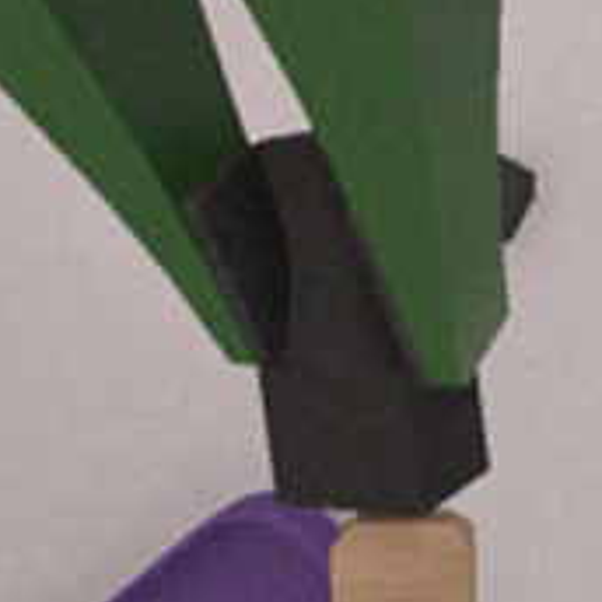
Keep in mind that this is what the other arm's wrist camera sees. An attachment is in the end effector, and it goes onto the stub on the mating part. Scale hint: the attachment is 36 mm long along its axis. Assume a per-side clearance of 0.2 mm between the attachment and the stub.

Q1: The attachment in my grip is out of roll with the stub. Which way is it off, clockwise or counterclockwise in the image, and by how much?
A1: Clockwise, by 28°.

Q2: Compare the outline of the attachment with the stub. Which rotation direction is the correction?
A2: Counterclockwise

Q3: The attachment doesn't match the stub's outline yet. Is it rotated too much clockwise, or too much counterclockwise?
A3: It's rotated too much clockwise.

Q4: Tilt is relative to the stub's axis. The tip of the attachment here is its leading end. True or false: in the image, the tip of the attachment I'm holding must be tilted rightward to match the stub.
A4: False

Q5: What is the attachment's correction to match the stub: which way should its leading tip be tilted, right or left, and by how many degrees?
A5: Left, 7 degrees

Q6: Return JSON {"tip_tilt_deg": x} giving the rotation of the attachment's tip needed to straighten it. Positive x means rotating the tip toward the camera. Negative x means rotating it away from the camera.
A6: {"tip_tilt_deg": 4}

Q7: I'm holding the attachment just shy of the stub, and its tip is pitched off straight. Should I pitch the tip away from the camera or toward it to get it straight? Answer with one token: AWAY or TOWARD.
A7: TOWARD

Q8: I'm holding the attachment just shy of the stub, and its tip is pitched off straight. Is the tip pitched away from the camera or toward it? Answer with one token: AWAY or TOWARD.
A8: AWAY

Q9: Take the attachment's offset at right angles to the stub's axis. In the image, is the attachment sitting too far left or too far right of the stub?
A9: Left
